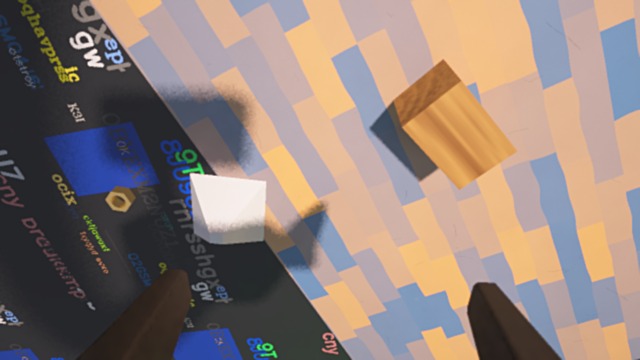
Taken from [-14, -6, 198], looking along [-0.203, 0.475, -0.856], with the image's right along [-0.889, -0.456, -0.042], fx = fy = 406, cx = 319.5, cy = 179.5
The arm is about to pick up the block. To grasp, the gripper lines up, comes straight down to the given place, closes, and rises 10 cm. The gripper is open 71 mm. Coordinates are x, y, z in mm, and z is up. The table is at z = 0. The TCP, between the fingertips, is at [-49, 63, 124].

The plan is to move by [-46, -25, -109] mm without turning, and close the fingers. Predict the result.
It's held firmly, and lifts cleanly.
